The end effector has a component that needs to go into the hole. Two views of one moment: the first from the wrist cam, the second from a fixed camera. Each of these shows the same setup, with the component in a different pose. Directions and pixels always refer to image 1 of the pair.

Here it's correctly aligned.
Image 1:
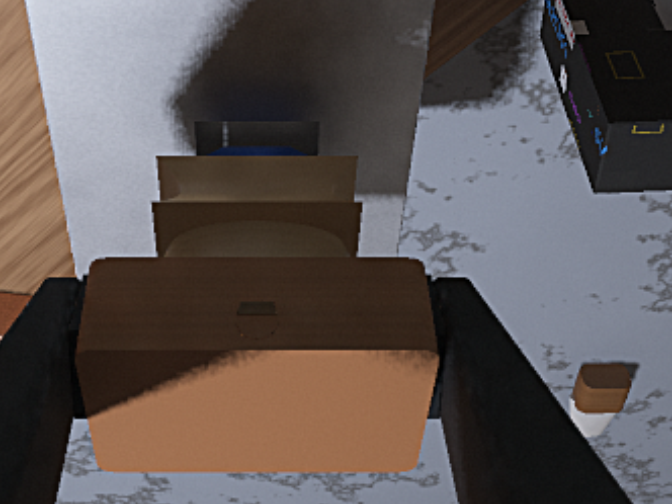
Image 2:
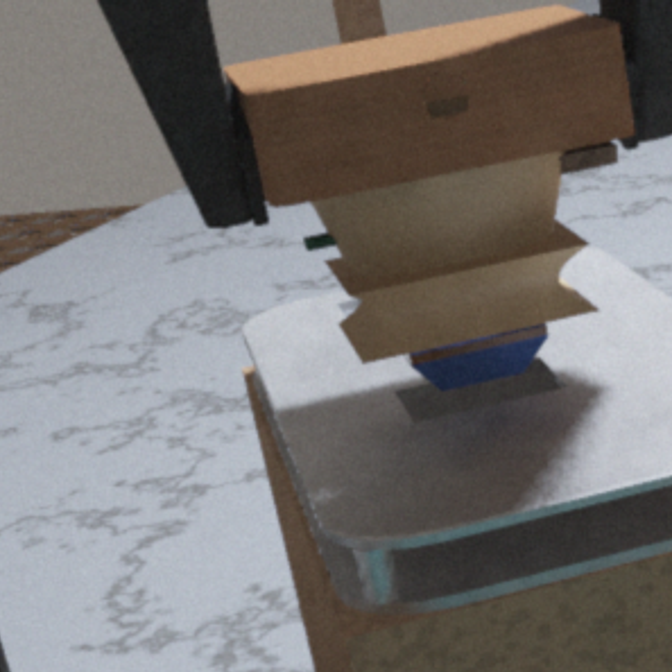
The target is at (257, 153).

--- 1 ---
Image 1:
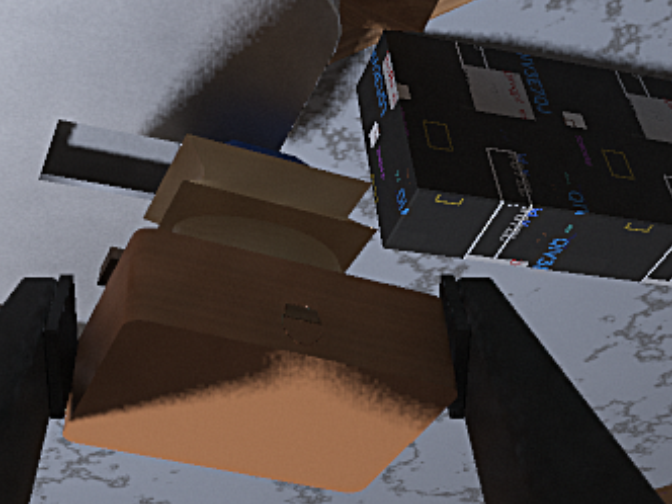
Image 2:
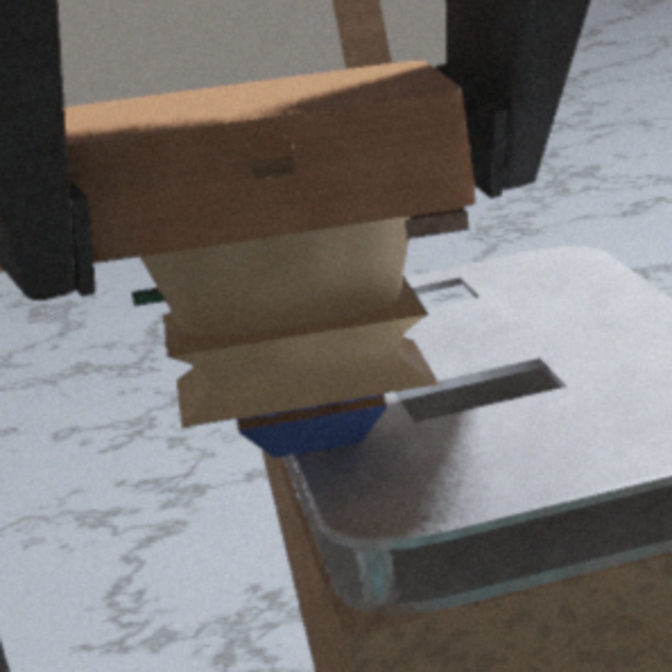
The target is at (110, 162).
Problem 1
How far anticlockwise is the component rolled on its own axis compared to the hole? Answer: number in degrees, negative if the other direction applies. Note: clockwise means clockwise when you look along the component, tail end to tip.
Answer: -2.1

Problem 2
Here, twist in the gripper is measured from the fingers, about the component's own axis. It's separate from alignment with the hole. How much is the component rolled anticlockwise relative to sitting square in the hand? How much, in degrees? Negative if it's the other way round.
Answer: -21.6

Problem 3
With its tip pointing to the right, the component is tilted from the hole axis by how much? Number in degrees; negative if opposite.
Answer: 2.5
